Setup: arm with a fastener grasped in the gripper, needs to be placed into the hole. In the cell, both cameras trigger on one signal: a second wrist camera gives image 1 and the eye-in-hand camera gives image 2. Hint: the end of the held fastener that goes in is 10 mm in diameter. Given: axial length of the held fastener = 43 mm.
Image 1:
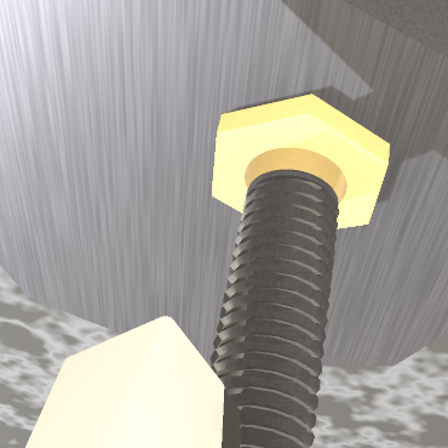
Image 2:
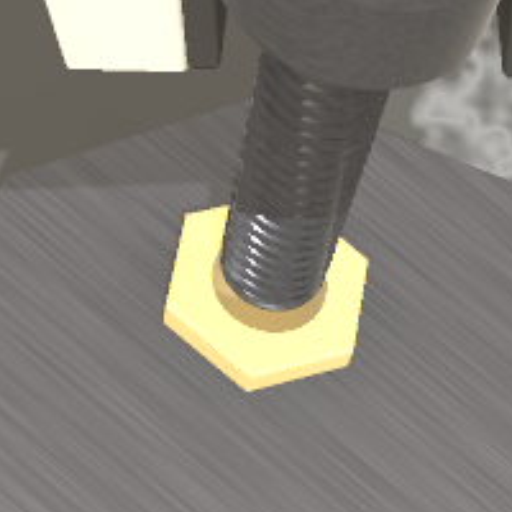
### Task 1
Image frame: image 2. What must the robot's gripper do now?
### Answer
It's lined up and straight, so slide it straight in.
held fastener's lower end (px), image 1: (292, 198)
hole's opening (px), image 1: (295, 182)
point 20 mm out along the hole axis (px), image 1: (268, 351)
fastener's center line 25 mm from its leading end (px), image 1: (255, 427)
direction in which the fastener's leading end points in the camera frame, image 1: [0.16, -0.73, 0.66]
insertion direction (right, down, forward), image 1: [0.16, -0.73, 0.66]
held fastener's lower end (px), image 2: (272, 266)
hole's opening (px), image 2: (270, 280)
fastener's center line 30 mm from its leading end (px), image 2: (337, 30)
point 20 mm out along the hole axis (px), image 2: (308, 144)
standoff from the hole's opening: 2.3 mm
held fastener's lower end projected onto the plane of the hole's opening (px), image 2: (268, 279)
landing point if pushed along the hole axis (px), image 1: (295, 181)
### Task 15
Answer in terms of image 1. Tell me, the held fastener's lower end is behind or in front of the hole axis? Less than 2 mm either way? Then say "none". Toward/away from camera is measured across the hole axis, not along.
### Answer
none
